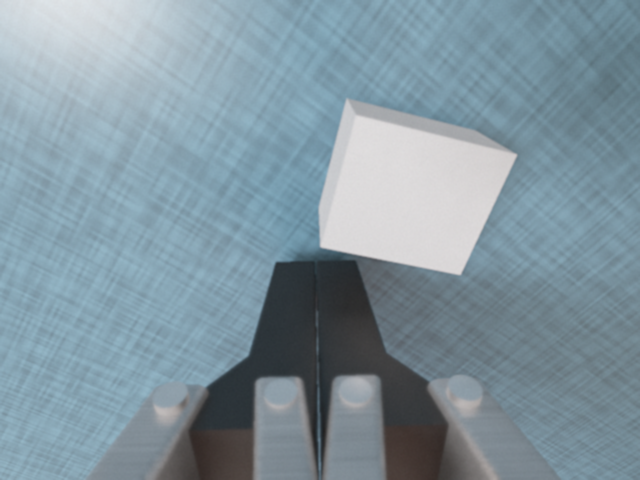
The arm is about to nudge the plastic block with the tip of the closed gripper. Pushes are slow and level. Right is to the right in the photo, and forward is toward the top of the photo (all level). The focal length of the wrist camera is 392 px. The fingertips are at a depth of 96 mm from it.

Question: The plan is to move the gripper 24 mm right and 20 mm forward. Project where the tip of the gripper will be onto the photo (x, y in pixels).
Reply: (424, 222)

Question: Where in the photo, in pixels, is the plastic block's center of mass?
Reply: (402, 185)

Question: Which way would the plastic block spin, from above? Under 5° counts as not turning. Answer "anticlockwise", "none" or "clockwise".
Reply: anticlockwise
